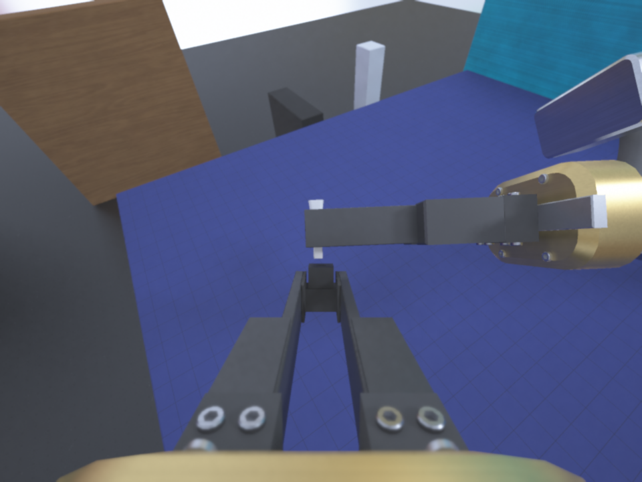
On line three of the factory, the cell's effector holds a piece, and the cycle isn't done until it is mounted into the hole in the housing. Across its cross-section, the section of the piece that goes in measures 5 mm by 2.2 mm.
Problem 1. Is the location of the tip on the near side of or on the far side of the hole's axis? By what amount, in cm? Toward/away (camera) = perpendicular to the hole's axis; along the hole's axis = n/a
Can't tell exactly from this view: somewhere between 0.40 cm to the near side and 0.80 cm to the far side. A closer look or another angle would help.
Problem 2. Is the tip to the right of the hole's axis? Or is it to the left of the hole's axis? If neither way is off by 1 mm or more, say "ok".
left
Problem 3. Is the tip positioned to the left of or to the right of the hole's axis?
left
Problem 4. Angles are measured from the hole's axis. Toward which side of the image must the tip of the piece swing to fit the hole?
Left
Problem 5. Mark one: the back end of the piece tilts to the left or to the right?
left
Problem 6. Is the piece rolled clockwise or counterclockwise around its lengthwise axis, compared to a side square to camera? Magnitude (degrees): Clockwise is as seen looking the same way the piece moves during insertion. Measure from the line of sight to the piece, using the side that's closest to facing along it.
Can't tell exactly from this view: probably between 33.0° clockwise and 19.0° counterclockwise. A closer look or another angle would help.
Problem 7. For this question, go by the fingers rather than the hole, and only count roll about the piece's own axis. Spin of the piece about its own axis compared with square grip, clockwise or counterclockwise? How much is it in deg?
Unclear from this view: somewhere between 22.0° clockwise and 30.0° counterclockwise. I'd look again from closer, or from another side.
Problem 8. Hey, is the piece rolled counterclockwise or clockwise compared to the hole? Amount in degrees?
Can't tell exactly from this view: somewhere between 19.0° clockwise and 33.0° counterclockwise. A closer look or another angle would help.
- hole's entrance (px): (320, 265)
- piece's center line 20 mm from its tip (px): (316, 222)
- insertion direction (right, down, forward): [0.00, 0.99, 0.11]
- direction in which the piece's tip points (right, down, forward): [0.04, 1.00, -0.01]
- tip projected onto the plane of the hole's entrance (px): (318, 264)
